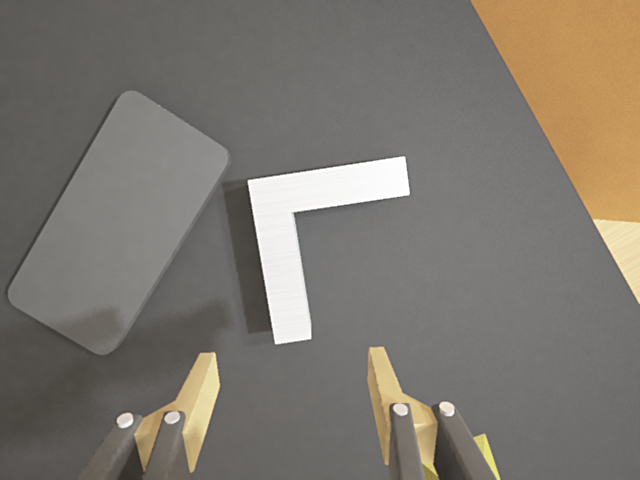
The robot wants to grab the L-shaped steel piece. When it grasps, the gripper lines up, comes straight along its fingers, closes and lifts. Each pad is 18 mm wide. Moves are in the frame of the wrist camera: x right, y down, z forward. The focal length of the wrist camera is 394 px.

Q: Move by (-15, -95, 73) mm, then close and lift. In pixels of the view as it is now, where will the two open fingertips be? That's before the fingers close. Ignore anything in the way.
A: (223, 171) and (328, 168)

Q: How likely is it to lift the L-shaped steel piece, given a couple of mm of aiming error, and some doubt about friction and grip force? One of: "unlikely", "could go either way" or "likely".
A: unlikely

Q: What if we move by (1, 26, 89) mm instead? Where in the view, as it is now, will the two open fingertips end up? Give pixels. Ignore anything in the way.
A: (255, 365) and (353, 361)

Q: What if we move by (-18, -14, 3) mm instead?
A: (175, 335) and (324, 330)

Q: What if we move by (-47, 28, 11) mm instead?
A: (117, 423) and (259, 418)
